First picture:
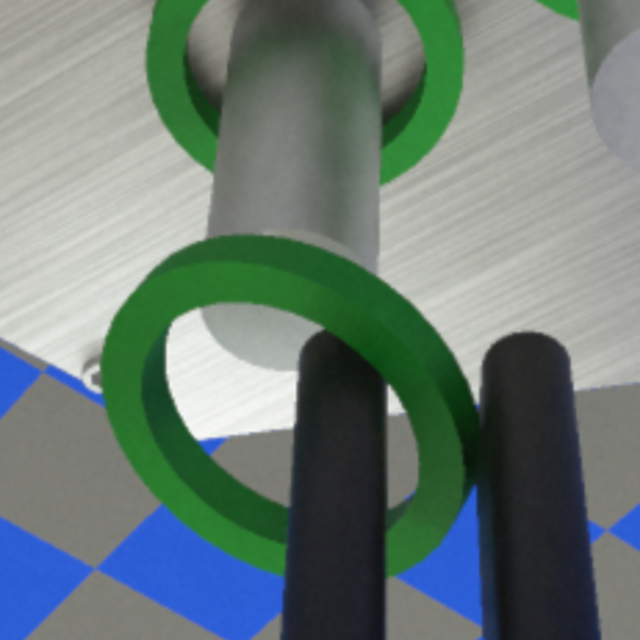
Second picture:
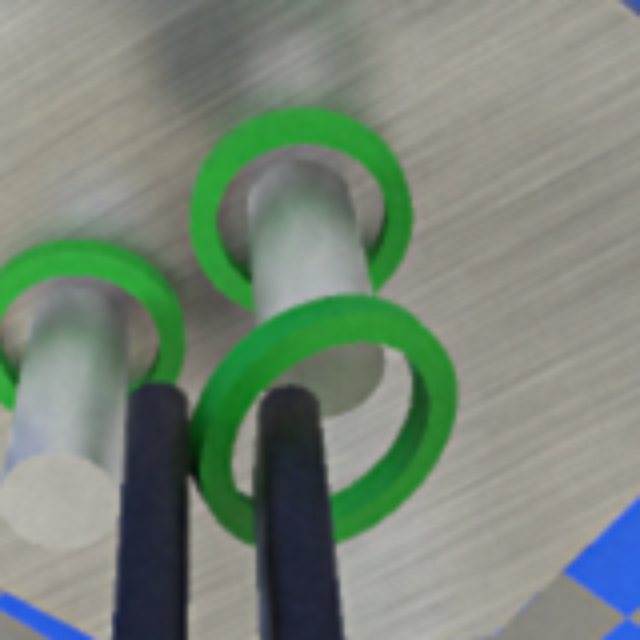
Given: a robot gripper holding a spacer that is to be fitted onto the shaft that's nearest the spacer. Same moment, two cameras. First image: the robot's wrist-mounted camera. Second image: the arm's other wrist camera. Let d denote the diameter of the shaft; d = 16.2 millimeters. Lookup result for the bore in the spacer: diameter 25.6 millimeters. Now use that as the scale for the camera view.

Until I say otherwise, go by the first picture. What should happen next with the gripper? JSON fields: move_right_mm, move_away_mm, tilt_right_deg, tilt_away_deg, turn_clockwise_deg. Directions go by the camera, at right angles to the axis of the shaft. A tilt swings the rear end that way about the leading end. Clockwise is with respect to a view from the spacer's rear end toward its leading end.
{"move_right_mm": -1.5, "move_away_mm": -0.6, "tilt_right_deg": 22, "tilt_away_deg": 0, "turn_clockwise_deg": 0}
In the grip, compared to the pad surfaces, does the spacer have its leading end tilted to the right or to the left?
Right
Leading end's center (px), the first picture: (299, 399)
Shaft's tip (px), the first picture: (288, 302)
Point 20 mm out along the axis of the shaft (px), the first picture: (277, 448)
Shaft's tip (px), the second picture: (321, 365)
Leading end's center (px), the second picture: (316, 416)
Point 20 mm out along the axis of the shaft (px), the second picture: (333, 456)
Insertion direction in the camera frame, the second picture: [0.00, -0.53, 0.85]
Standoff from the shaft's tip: 12.8 mm
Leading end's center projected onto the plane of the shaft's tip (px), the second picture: (310, 360)
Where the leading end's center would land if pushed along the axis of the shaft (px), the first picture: (304, 308)
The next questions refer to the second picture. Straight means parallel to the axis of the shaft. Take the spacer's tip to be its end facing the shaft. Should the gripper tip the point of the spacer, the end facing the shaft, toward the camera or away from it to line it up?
Away from it
